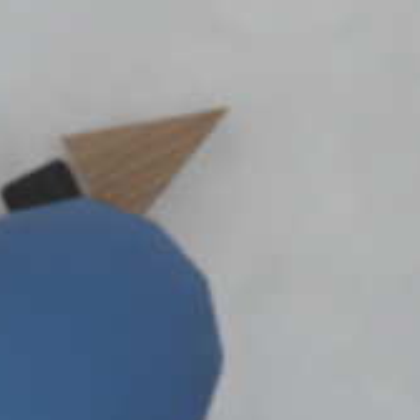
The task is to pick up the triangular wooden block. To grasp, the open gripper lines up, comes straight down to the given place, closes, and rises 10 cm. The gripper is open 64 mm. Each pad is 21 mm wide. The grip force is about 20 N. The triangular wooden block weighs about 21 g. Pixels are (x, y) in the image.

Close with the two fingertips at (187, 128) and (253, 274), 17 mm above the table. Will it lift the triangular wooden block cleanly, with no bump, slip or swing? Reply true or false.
false
